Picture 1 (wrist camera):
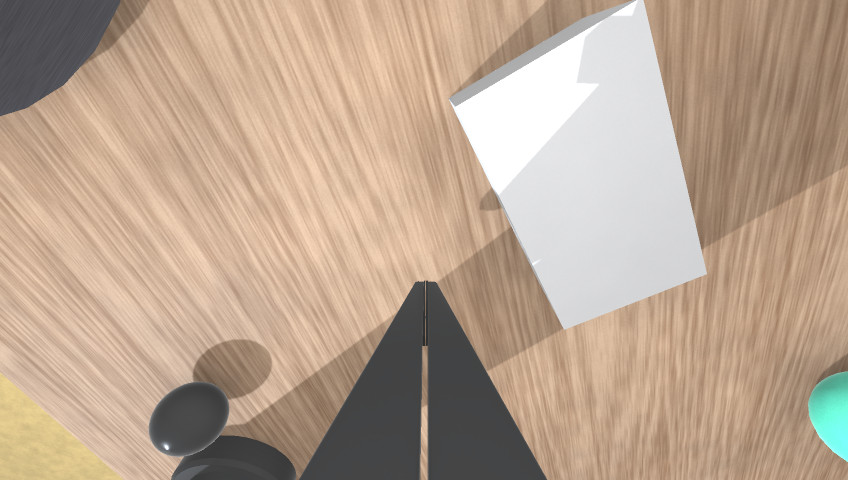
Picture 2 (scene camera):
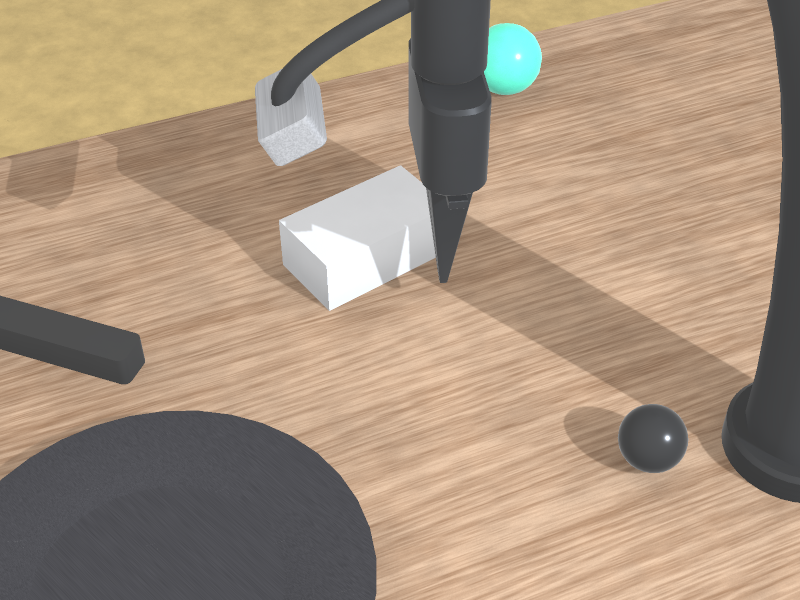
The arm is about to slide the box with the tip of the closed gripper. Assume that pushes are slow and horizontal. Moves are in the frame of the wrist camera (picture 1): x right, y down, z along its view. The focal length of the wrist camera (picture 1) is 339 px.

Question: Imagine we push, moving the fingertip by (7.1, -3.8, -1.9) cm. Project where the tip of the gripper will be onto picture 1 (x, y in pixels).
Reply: (596, 201)

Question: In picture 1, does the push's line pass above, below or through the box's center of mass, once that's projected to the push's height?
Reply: Below it

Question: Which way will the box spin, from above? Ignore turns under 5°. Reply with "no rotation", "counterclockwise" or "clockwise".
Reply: counterclockwise

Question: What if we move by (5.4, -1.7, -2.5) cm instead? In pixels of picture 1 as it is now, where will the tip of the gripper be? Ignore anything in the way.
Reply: (560, 251)
